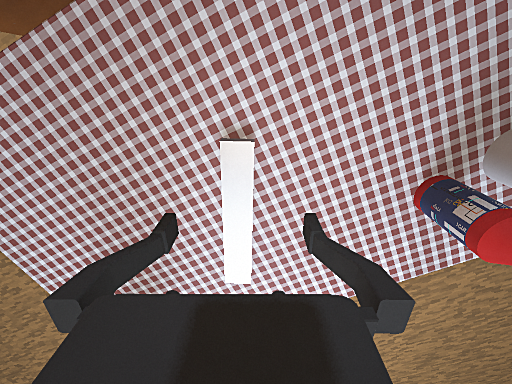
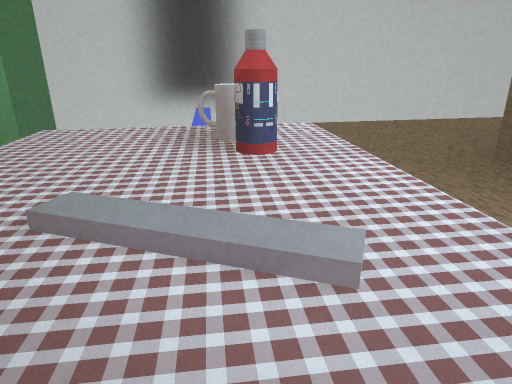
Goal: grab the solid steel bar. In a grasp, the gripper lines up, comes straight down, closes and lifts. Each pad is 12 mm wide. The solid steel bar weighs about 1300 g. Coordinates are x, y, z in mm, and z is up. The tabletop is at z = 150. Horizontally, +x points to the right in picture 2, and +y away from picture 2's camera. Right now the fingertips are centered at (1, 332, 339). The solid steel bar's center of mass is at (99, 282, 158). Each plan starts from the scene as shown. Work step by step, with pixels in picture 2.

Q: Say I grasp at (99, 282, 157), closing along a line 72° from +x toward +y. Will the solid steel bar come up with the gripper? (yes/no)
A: Open fingertips: (153, 258) and (208, 211)
Their height above the table: 7 mm
Way in: clear.
The fingers overlap it by 10 mm from their tips.
Width at the pads: 43 mm
Once gripped, the pads press on it head-on.
Weight: about 1300 g
Center of mass: (183, 229), 1 mm horizontally from the middle of where it's gripped
The pads can hold that.
Answer: yes

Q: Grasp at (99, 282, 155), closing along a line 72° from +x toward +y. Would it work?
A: Open fingertips: (153, 260) and (208, 213)
Their height above the table: 5 mm
Way in: clear.
The fingers overlap it by 11 mm from their tips.
Width at the pads: 43 mm
Once gripped, the pads press on it head-on.
Weight: about 1300 g
Center of mass: (183, 229), 1 mm horizontally from the middle of where it's gripped
The pads can hold that.
Answer: Yes

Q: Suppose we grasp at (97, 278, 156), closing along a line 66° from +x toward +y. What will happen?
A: Open fingertips: (140, 261) and (208, 214)
Their height above the table: 6 mm
Way in: clear.
The fingers overlap it by 10 mm from their tips.
Width at the pads: 44 mm
Once gripped, the pads press on it head-on.
Weight: about 1300 g
Center of mass: (183, 229), 0 mm horizontally from the middle of where it's gripped
The pads can hold that.
Answer: It's held firmly, and lifts cleanly.

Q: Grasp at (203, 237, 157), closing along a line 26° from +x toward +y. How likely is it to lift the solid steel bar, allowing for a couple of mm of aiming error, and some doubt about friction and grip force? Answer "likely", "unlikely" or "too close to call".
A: Open fingertips: (293, 281) and (399, 248)
Their height above the table: 7 mm
Way in: clear.
The fingers overlap it by 9 mm from their tips.
They meet a corner or a slope.
That's too steep for friction to hold.
Answer: unlikely

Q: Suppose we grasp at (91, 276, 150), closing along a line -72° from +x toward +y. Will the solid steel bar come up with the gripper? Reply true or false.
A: Open fingertips: (167, 222) and (178, 273)
Their height above the table: 0 mm
Way in: a finger hits the solid steel bar at (155, 203).
Answer: false
